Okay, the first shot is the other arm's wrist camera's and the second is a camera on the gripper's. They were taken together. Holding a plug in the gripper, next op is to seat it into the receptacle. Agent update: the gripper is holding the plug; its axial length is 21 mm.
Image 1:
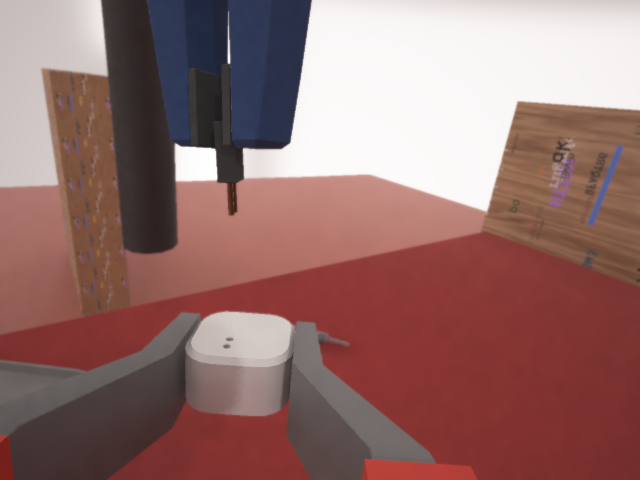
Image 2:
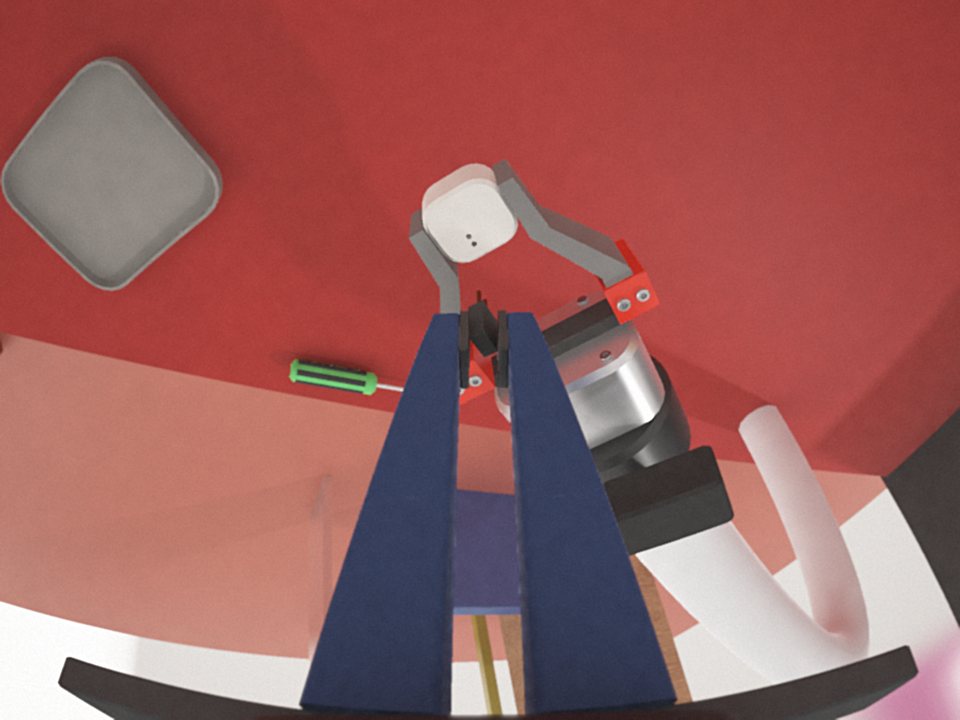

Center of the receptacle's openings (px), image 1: (228, 342)
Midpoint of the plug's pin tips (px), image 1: (233, 213)
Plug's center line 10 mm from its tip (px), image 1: (230, 171)
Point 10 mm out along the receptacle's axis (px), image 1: (229, 308)
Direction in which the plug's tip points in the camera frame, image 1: [-0.01, 0.96, 0.27]
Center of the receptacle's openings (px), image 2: (471, 240)
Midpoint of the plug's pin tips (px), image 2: (481, 296)
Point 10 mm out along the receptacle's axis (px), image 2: (474, 254)
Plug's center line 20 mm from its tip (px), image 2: (483, 342)
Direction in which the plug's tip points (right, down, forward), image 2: [-0.02, -0.67, 0.74]
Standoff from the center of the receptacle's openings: 35.0 mm
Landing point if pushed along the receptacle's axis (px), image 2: (472, 239)
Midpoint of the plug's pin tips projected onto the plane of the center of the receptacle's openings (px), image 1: (229, 342)
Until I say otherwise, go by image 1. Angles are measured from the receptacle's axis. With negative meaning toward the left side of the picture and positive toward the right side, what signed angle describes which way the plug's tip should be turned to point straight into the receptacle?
-5°
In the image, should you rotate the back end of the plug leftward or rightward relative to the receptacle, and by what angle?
Rightward, 5°
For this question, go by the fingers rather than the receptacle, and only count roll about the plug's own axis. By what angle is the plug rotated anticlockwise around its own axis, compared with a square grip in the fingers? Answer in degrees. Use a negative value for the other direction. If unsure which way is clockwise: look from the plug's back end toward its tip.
29
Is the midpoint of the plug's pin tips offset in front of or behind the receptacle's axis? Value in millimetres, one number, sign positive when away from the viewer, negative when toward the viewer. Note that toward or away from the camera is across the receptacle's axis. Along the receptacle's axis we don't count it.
0.1
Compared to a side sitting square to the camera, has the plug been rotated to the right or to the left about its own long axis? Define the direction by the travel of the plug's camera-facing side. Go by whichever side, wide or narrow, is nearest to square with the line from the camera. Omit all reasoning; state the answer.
Left
